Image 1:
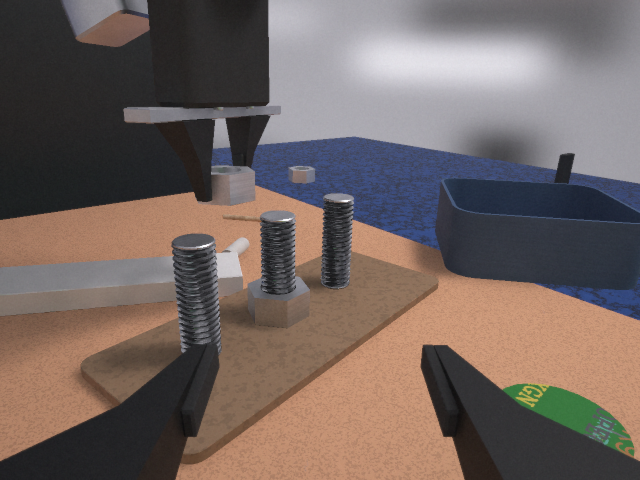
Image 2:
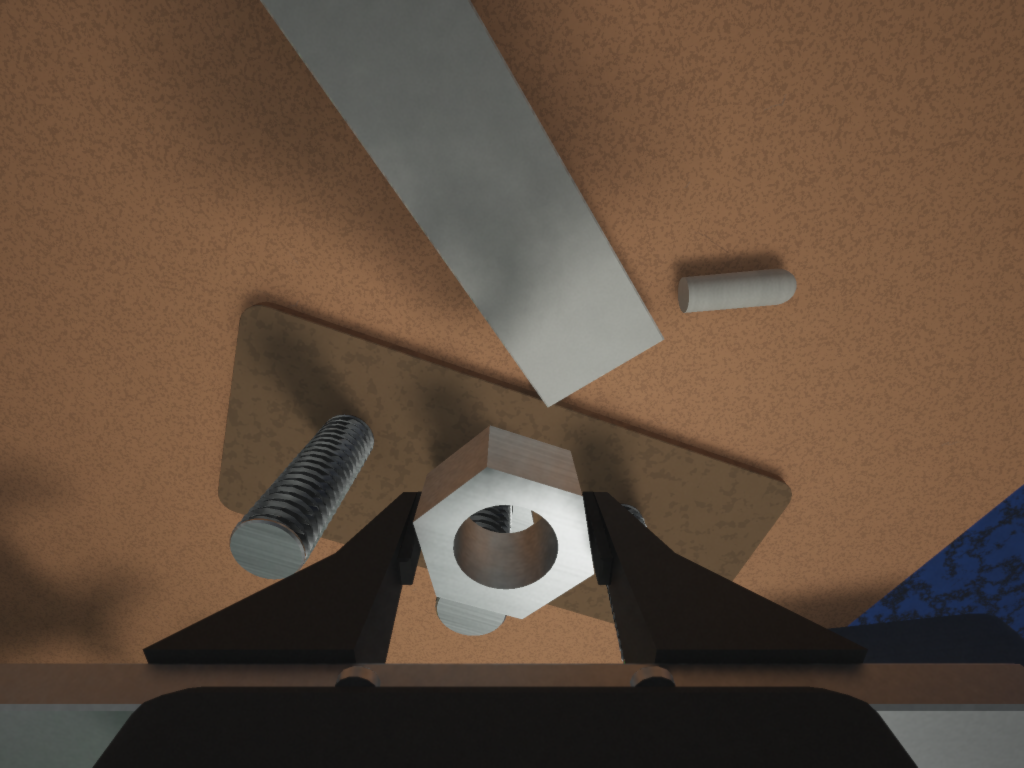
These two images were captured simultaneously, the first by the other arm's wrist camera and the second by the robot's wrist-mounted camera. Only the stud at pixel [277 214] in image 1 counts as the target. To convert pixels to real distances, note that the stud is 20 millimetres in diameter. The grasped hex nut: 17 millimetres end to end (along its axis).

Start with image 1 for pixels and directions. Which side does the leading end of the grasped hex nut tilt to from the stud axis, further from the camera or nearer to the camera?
Nearer

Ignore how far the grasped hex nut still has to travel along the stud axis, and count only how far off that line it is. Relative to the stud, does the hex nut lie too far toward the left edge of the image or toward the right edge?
It lies too far toward the left edge.

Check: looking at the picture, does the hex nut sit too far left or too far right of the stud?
Too far left

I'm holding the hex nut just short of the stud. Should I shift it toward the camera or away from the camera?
I should shift it toward the camera.

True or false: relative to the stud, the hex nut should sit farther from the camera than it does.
False

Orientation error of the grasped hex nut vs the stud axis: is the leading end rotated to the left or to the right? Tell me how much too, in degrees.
0°
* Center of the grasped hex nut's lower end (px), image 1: (224,198)
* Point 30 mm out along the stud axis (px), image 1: (277,159)
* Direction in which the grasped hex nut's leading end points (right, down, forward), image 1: [-0.02, 0.95, 0.30]
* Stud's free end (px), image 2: (471,611)
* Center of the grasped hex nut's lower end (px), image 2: (505,496)
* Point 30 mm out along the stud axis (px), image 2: (455,733)
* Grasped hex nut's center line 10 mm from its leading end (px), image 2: (505,525)
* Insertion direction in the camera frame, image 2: [0.04, -0.38, 0.92]
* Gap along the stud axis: 2 mm
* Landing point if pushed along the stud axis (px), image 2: (506,490)
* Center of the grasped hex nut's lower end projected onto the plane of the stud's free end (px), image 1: (225,202)
